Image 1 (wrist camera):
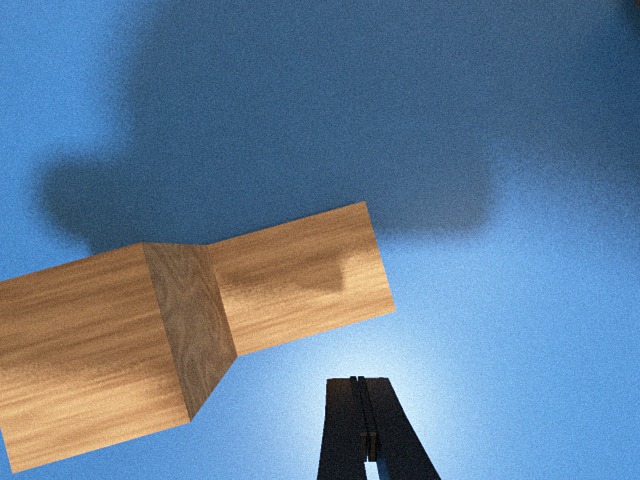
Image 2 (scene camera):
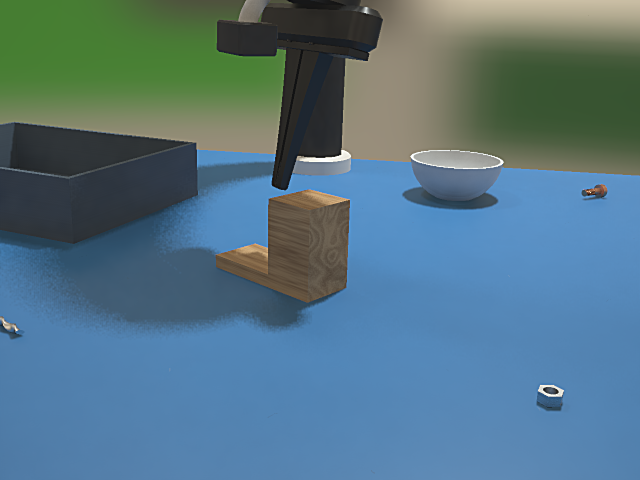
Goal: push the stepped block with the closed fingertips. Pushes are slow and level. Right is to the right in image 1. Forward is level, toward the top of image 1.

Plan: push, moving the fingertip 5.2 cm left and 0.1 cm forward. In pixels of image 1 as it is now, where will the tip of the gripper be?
(149, 384)

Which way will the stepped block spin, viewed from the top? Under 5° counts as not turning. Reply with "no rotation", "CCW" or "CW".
CW

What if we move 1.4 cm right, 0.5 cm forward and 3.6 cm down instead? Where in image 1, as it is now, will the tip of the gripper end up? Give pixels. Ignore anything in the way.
(387, 338)

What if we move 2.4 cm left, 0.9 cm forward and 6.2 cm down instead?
(281, 313)

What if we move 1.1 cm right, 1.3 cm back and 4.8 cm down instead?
(373, 380)

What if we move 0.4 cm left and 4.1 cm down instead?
(333, 348)
